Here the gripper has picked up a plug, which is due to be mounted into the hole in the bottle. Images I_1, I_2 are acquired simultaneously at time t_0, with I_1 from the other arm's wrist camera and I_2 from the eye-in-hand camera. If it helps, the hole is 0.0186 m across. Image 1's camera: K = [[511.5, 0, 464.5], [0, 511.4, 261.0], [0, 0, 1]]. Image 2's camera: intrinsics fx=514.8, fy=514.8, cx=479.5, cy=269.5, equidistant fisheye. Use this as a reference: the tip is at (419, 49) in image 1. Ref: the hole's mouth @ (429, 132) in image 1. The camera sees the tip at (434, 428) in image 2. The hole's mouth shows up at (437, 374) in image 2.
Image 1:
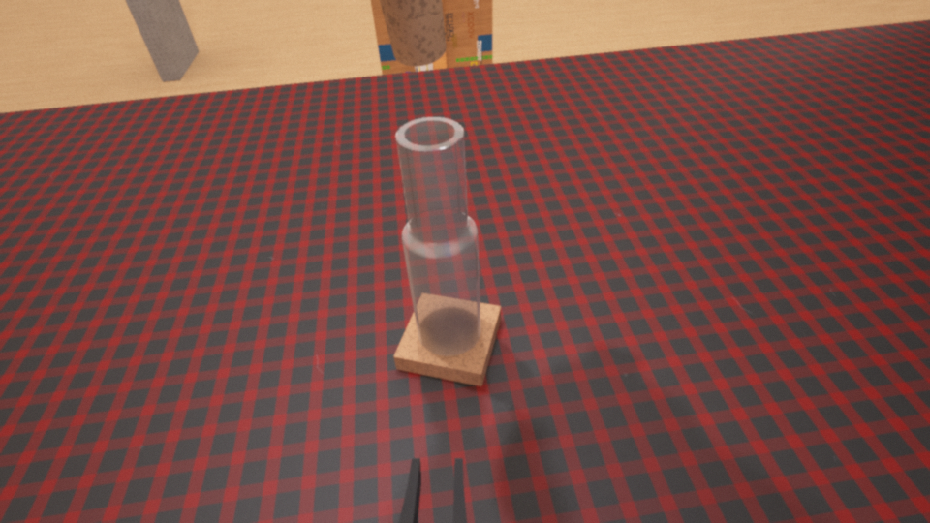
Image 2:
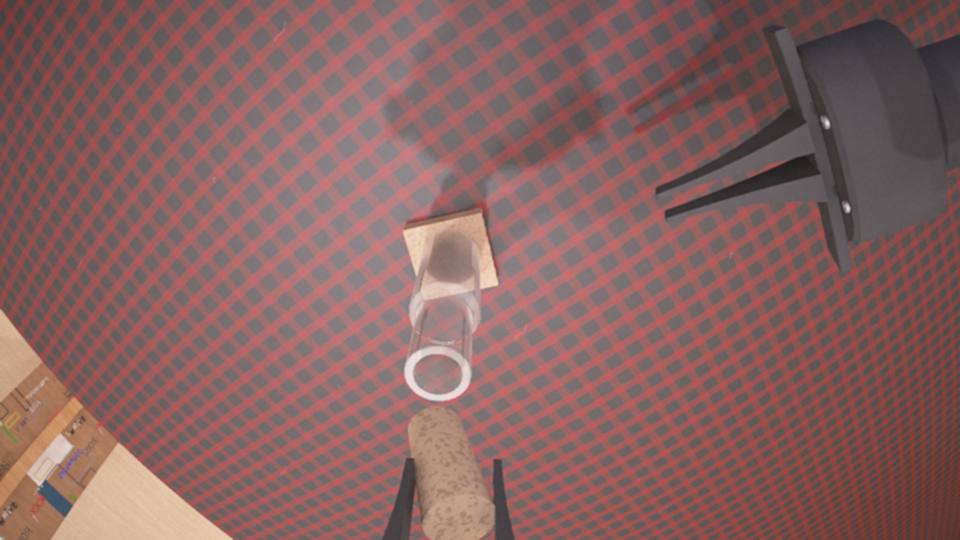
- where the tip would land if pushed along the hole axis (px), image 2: (440, 374)
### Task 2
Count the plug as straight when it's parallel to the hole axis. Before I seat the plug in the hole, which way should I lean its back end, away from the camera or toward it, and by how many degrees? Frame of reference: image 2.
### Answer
Away from the camera, by 6 degrees.
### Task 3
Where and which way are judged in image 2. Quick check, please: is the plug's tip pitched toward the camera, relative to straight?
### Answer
No
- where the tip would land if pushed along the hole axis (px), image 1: (428, 133)
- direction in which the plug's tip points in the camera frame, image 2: [-0.23, -0.33, 0.92]
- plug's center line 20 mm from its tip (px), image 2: (445, 468)
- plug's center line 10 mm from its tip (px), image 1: (414, 20)
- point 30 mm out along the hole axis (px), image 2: (431, 428)
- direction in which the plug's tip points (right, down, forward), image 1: [0.09, 0.56, 0.83]
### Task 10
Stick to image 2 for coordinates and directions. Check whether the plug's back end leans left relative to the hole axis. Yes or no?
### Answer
no
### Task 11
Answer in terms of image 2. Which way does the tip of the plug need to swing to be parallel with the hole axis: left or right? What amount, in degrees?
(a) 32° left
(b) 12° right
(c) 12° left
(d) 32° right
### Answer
b
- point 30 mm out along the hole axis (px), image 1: (421, 48)
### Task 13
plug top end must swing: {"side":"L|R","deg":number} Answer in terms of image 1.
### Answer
{"side":"R","deg":4}
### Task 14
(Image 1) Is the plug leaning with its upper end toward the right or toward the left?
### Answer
Its upper end is leaning toward the left.
